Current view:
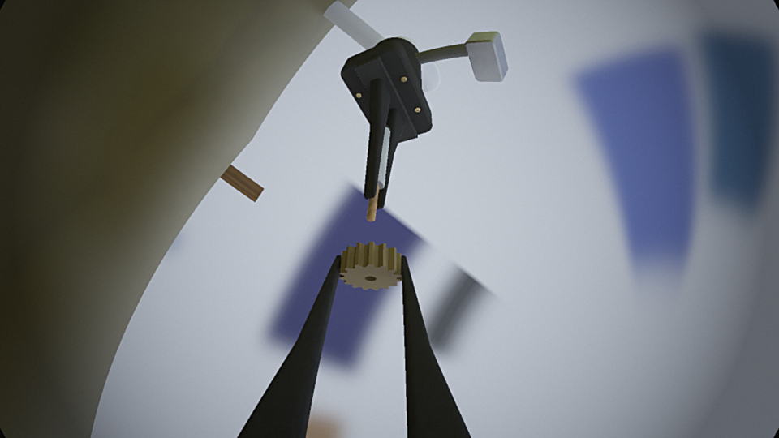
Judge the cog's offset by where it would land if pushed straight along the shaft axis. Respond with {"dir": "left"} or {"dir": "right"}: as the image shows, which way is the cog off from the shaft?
{"dir": "right"}
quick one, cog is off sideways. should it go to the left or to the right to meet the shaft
to the left
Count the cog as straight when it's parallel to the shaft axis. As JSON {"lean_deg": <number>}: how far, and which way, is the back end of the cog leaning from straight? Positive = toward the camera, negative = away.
{"lean_deg": 3}
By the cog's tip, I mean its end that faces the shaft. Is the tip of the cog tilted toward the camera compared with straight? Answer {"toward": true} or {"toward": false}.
{"toward": false}
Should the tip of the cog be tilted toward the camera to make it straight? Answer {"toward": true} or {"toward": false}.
{"toward": true}
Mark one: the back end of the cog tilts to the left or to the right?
right
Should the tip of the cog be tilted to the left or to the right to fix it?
The tip should be tilted to the right.
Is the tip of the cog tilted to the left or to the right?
The tip is tilted to the left.
